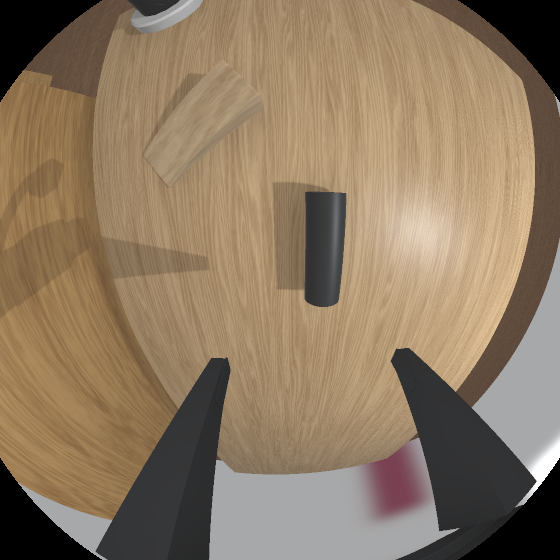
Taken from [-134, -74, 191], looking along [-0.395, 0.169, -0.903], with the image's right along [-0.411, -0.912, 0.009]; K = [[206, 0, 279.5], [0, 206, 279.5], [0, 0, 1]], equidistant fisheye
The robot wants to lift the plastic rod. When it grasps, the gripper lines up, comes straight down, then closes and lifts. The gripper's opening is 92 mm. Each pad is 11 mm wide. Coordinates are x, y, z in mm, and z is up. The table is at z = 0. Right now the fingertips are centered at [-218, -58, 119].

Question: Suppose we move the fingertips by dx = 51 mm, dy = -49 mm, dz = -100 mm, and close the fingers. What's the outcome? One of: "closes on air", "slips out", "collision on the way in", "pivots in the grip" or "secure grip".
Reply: secure grip

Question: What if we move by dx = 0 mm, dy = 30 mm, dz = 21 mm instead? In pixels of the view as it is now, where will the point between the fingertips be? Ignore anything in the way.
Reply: [263, 411]

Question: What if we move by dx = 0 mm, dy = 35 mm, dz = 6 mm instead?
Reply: [256, 389]

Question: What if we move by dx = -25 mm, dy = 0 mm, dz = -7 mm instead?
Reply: [326, 377]

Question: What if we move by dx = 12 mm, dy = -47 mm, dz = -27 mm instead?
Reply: [376, 288]
